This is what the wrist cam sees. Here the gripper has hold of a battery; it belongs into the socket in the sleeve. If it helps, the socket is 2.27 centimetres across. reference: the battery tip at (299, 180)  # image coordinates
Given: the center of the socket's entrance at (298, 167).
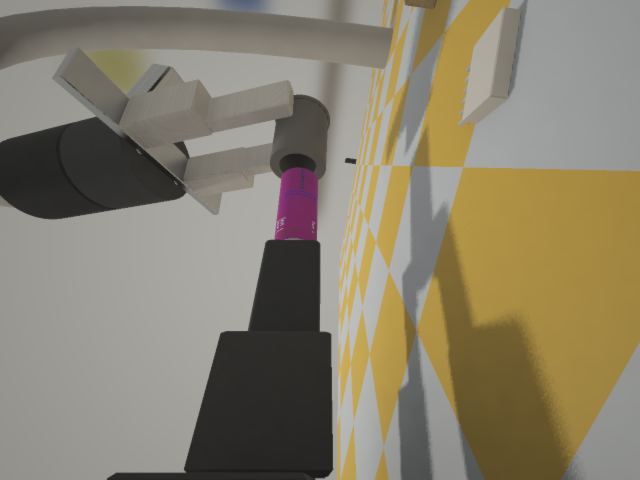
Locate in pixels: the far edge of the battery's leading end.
(298, 193)

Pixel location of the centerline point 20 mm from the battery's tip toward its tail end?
(297, 208)

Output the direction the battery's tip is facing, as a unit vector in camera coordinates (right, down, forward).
[0.00, -0.86, 0.52]

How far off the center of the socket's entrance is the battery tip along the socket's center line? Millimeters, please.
12.6 mm

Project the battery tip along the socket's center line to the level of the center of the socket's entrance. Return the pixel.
(301, 163)

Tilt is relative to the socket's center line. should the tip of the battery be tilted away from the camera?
no

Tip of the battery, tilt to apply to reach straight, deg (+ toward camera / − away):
6°

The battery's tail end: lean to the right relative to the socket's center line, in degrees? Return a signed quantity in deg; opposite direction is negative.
1

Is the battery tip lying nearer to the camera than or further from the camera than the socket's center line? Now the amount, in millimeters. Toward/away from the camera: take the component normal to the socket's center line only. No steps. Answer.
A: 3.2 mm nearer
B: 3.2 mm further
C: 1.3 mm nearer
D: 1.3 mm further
A

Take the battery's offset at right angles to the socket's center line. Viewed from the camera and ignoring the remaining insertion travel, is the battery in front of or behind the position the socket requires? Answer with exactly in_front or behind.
in_front
